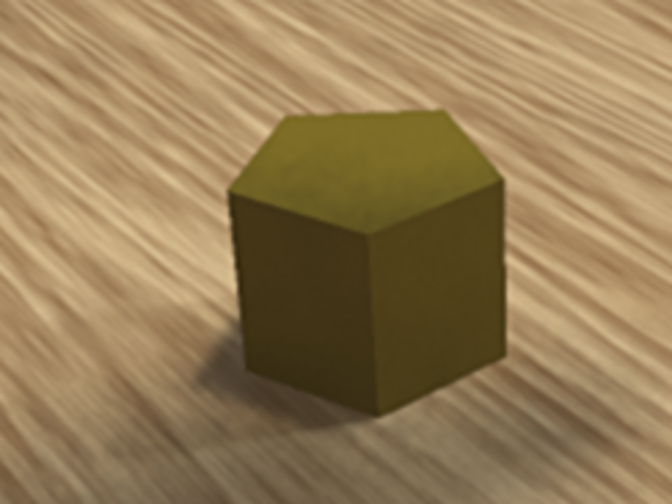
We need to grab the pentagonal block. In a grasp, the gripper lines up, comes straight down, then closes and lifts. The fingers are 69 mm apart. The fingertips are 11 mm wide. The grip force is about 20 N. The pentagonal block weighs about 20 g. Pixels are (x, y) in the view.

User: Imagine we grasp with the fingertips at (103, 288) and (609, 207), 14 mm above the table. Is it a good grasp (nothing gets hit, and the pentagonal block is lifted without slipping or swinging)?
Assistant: Yes.
